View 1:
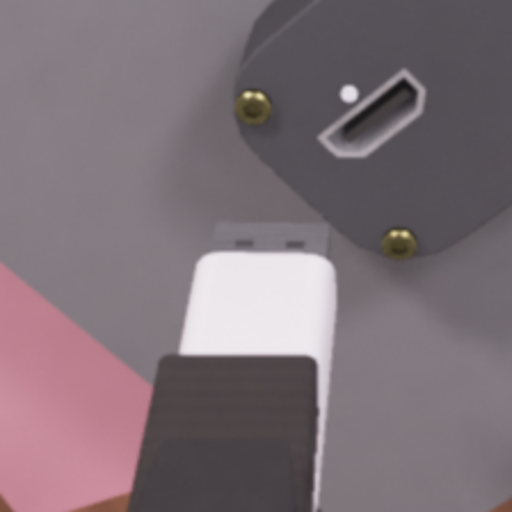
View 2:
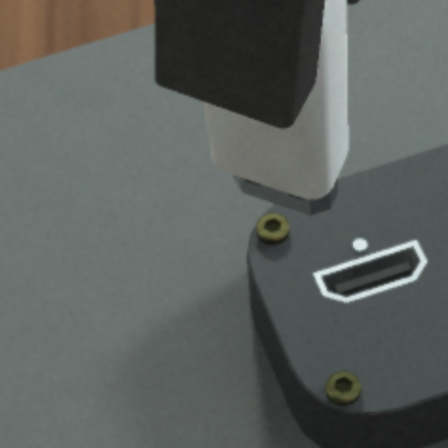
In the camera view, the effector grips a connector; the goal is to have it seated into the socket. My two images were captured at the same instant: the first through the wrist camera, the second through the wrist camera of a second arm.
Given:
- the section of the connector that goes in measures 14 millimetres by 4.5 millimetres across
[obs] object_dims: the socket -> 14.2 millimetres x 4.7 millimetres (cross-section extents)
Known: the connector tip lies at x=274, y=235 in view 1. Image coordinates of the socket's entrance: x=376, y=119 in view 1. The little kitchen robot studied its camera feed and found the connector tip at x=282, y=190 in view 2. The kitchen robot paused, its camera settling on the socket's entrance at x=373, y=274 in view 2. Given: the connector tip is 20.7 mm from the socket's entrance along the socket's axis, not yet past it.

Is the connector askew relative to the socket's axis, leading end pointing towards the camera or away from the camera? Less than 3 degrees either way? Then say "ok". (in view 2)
away
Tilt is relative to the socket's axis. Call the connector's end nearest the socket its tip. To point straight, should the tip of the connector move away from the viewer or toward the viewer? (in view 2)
toward
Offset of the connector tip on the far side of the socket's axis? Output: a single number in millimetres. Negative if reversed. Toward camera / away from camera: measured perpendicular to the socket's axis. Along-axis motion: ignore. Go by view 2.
-1
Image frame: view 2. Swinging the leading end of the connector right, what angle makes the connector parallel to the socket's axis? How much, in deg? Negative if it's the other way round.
-1
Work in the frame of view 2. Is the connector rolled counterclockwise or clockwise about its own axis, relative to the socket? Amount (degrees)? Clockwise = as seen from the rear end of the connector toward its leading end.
clockwise, 43 degrees
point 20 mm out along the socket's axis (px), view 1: x=365, y=199
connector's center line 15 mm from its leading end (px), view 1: x=262, y=317
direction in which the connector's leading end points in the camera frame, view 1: [0.04, -0.65, 0.76]
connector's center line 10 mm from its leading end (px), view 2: x=279, y=150
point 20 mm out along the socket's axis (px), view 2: x=376, y=188
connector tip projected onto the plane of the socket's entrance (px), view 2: x=285, y=278
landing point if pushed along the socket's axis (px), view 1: x=292, y=151
